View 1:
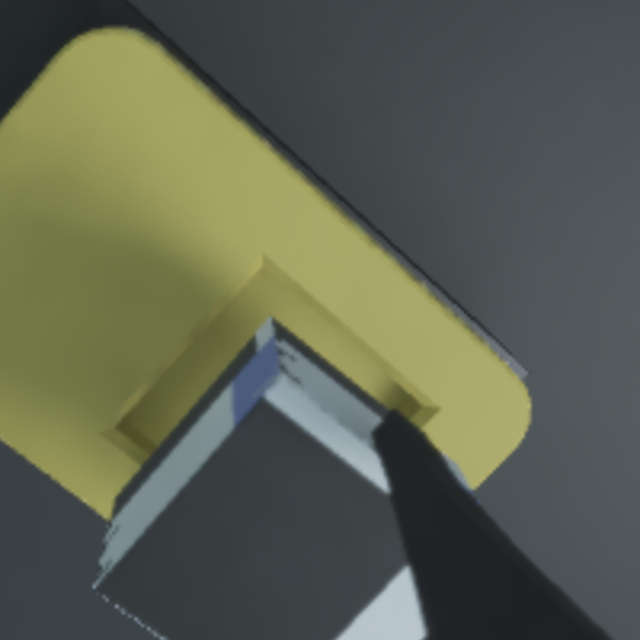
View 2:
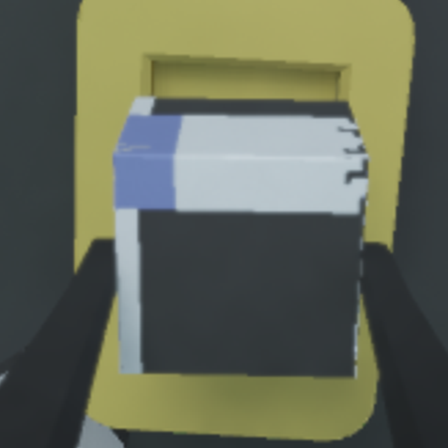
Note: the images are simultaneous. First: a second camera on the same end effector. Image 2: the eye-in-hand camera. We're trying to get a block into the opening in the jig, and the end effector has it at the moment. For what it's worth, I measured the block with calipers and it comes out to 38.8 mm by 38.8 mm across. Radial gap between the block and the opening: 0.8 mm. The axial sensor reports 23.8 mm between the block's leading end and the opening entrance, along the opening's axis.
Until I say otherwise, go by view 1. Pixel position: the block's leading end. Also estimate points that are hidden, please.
(285, 480)

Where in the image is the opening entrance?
(270, 420)

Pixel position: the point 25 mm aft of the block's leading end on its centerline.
(296, 555)

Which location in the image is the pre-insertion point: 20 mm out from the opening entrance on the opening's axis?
(281, 467)

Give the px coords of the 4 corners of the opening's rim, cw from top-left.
(263, 268), (425, 409), (277, 559), (113, 431)

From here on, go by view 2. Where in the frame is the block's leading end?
(240, 195)

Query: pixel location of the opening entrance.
(240, 159)

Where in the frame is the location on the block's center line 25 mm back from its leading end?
(239, 257)

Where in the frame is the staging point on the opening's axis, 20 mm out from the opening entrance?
(240, 191)

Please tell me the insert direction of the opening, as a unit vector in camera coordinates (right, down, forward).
[0.02, -0.25, 0.97]

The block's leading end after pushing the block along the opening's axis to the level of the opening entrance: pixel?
(240, 156)

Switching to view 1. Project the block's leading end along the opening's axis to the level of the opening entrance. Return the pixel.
(272, 422)

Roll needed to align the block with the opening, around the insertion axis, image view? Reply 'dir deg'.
cw 2

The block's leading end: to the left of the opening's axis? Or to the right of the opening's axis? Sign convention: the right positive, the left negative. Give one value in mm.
0.3

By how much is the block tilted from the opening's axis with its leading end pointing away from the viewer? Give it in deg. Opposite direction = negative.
2

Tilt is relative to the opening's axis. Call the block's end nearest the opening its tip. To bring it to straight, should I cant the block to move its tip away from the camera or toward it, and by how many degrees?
Tip toward the camera, 2°

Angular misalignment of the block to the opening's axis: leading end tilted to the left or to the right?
right
